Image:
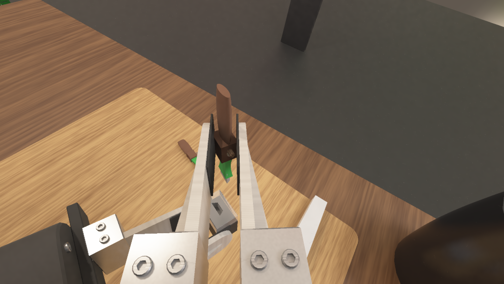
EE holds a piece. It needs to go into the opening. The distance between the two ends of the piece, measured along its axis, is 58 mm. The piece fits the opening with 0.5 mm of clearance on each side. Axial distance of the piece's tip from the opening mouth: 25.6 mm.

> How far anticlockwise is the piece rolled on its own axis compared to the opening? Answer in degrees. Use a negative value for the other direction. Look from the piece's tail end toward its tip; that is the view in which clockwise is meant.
-6
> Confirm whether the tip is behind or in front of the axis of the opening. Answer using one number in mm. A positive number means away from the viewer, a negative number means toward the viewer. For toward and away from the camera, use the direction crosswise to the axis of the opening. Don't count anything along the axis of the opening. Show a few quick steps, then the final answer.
Tip at (225, 177), opening at (218, 207)
Gap along the axis ≈ 25.6 mm
Pushed straight in, it lands at (226, 200)
Its miss has a component of 7.1 px away from the viewer
Scale that way ≈ 1.43 px/mm
Offset = 7.1 / 1.43 = 5.0 mm
Final answer: 5.0
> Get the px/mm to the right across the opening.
1.6
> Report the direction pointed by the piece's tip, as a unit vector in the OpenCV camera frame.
[-0.07, 0.68, 0.73]
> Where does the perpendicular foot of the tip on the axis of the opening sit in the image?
(216, 185)
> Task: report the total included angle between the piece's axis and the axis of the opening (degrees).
0
